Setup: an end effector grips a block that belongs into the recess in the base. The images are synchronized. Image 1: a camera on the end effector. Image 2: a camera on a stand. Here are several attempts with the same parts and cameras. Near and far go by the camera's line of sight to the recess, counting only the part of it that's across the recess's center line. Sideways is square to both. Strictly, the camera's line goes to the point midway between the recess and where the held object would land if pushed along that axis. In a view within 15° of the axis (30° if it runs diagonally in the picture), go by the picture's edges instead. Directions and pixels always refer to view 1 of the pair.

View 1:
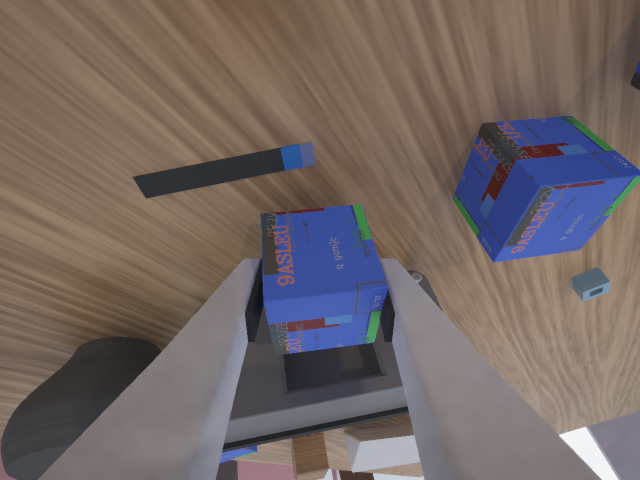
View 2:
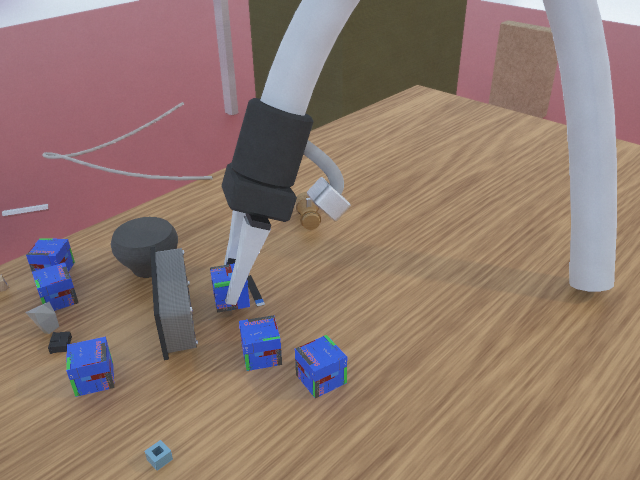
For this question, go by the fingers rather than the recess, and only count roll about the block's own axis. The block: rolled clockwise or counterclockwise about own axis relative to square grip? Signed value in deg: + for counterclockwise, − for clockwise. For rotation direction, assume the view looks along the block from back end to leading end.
+8
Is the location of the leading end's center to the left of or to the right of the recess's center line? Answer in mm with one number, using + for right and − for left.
-2.9
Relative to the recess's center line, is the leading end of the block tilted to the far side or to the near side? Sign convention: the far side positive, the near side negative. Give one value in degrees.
0

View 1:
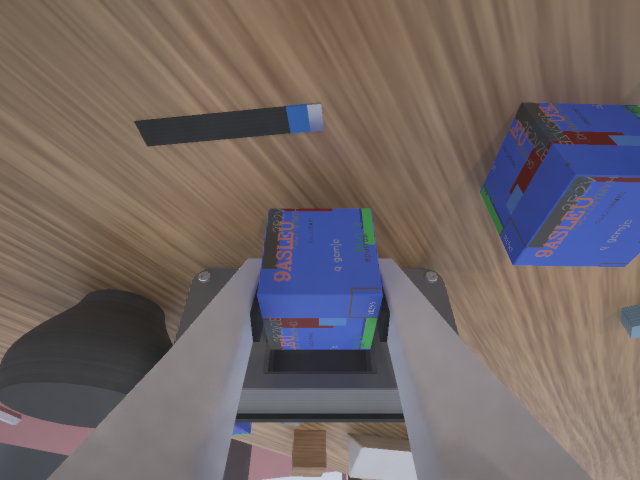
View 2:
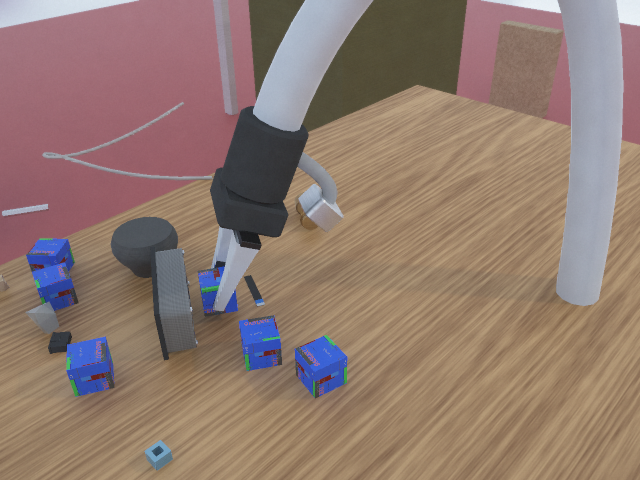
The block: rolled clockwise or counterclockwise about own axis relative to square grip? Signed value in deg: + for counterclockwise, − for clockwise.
0
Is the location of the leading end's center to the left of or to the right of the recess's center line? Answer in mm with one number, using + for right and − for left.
0.0
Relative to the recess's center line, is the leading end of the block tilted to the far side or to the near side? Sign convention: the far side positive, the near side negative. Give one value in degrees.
0

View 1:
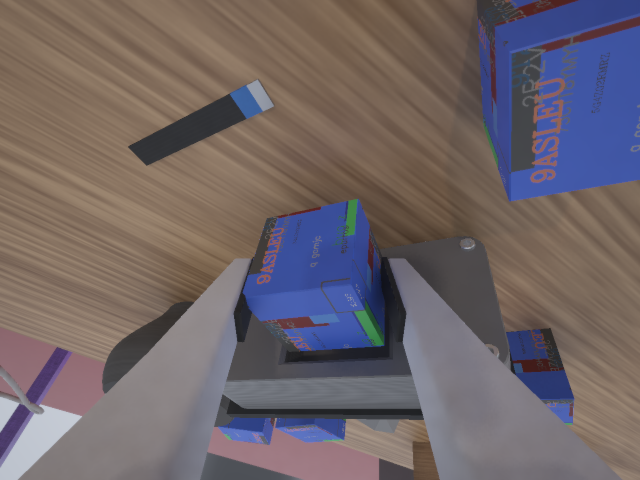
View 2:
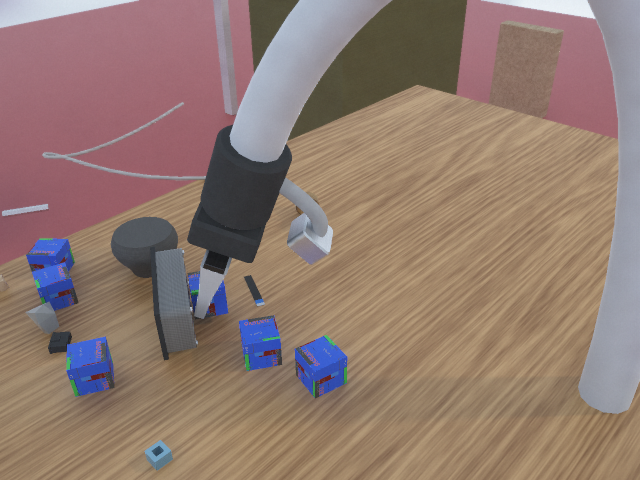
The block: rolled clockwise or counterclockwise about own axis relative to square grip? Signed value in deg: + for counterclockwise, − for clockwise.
-8
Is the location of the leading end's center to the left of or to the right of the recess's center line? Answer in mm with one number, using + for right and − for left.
+1.0
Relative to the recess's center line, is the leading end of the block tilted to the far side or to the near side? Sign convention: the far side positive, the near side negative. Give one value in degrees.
0
